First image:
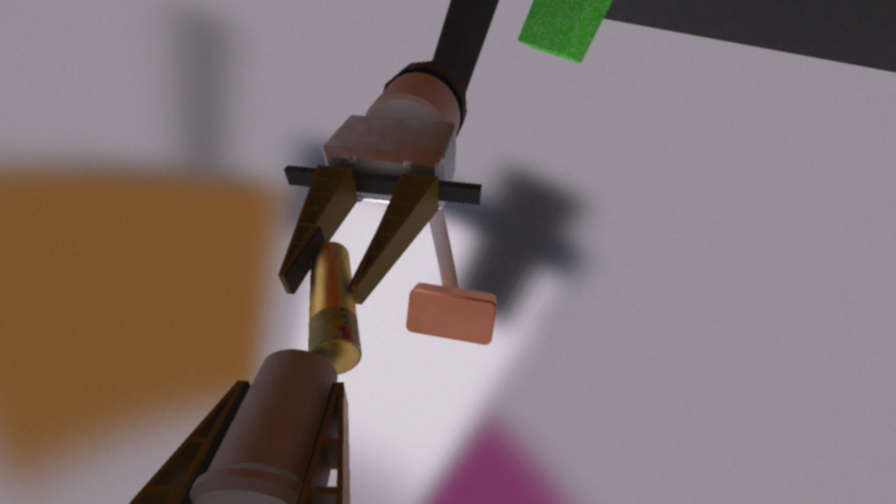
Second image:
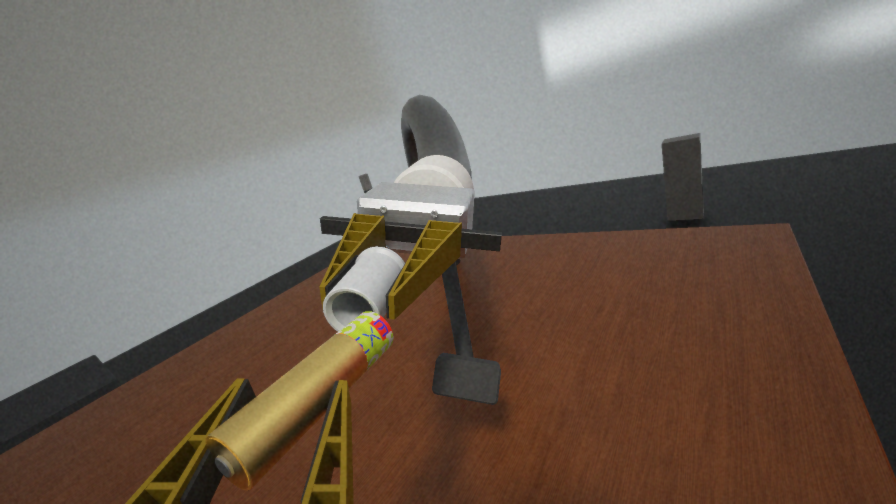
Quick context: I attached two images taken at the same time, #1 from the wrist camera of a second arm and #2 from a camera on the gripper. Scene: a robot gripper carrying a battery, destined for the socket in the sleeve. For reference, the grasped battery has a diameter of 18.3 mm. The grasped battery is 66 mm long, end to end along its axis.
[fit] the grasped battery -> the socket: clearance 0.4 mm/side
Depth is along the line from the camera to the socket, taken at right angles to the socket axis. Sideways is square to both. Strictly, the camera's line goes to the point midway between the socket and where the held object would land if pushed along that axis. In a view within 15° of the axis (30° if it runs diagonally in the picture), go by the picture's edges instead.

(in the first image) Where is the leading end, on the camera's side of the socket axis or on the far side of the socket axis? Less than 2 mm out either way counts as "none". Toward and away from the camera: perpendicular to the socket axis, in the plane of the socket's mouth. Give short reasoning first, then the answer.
The first image: leading end at x=335, y=358, socket at x=300, y=372
The second image: leading end at x=375, y=330, socket at x=350, y=314
Let g be the gap along the axis, d the offset away from the first image's camera, and s the offset to the right in the first image
s ≈ 9.6 mm
In the first image it looks 7.2 mm out along the axis: 0.83 g - 0.56 d + 0.02 s = 7.2
In the second image it looks 12.2 mm across the axis (right is positive): -0.81 d + 0.58 s = 12.2
Solving: g = 2.9 mm, d = -8.2 mm
So: camera's side
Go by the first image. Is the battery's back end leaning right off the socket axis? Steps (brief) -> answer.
Leading end at x=335, y=358
50 mm back along its center line: x=331, y=274
If it were straight, that would be at x=362, y=271
The difference has a component of 28.1 px left
At about 2.2 px/mm, that's 28.1 / 2.2 = 12.8 mm
Its back end leans asin(12.8 / 50) = 15° that way, so its leading end points right
So: no
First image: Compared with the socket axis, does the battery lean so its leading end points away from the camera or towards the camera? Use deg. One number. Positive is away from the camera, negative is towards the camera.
-7
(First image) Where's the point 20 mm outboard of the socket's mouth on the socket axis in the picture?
x=317, y=329
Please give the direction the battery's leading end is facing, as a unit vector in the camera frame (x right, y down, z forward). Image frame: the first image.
[0.28, 0.52, -0.80]
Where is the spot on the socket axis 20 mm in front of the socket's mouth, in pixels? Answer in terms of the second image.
x=328, y=345
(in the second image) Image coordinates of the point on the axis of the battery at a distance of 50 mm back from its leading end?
x=274, y=421
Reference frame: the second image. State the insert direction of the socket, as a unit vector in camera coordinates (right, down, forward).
[0.18, -0.40, 0.90]
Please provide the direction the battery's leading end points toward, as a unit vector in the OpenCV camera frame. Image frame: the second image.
[0.45, -0.34, 0.82]
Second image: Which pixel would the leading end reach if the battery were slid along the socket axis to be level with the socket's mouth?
x=378, y=325
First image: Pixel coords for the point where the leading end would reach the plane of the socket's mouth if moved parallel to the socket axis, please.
x=333, y=365
